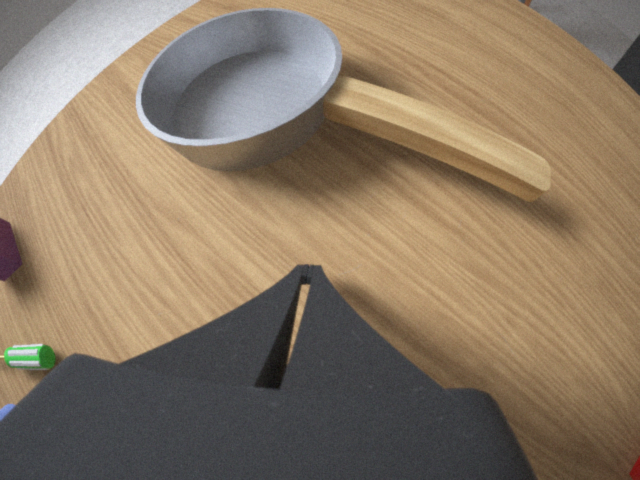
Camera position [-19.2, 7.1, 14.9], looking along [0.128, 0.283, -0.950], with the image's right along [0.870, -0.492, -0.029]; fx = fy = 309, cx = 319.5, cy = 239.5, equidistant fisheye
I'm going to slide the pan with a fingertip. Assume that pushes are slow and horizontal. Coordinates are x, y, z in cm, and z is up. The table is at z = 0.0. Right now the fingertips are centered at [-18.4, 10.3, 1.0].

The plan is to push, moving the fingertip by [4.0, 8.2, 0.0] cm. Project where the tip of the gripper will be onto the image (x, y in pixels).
[302, 114]

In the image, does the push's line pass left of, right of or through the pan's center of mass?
Right of it

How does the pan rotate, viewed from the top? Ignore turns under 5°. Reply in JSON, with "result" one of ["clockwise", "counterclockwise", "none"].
{"result": "counterclockwise"}
